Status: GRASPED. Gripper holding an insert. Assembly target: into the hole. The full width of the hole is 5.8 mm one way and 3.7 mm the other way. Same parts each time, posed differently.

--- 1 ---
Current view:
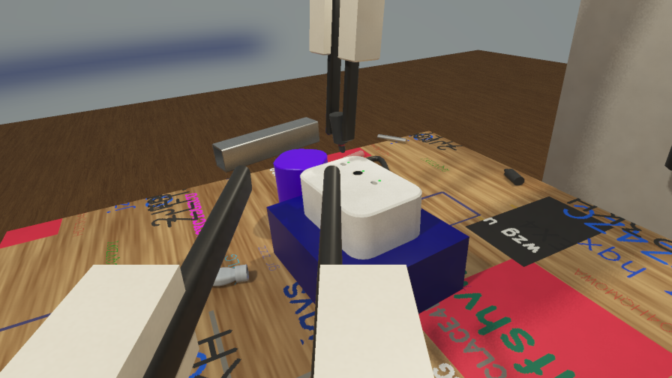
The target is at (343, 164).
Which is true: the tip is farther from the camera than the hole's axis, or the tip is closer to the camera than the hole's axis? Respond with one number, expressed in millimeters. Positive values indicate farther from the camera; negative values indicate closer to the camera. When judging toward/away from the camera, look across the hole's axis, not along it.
0
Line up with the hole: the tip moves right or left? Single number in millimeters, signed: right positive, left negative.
0
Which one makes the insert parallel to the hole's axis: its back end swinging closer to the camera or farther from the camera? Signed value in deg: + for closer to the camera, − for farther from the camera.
-1
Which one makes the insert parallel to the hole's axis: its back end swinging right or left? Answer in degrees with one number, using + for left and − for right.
-6
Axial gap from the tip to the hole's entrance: 10 mm

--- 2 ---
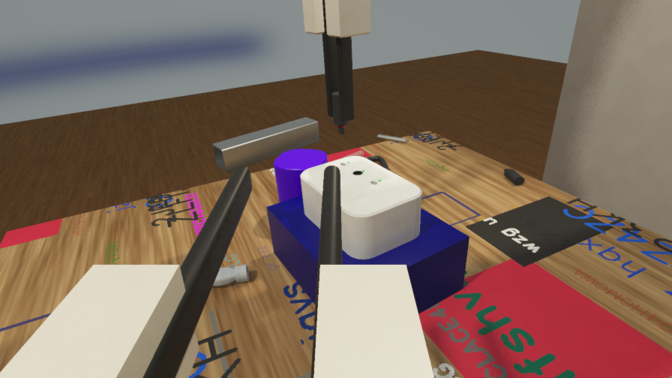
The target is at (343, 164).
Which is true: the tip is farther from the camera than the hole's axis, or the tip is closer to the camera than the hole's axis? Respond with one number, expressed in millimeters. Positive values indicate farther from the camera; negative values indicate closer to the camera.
0
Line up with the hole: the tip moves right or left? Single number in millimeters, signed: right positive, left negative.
0
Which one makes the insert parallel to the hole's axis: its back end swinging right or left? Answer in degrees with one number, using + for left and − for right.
0
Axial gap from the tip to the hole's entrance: 24 mm

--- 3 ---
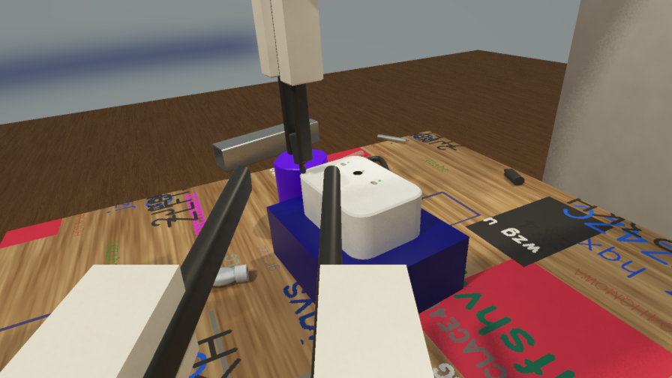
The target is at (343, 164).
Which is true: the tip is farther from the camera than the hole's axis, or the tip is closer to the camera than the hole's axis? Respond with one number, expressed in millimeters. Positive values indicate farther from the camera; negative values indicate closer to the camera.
-11
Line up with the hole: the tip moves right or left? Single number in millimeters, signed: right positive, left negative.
29
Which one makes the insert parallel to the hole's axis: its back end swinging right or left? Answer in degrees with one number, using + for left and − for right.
-4
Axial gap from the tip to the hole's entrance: 0 mm

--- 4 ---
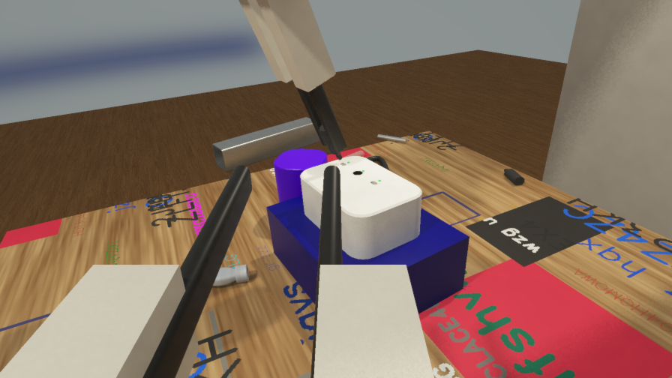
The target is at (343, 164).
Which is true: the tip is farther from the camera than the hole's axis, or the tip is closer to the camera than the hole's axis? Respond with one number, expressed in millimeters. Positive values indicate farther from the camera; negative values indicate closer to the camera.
2
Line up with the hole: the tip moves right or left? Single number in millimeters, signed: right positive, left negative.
2
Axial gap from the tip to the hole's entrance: 4 mm
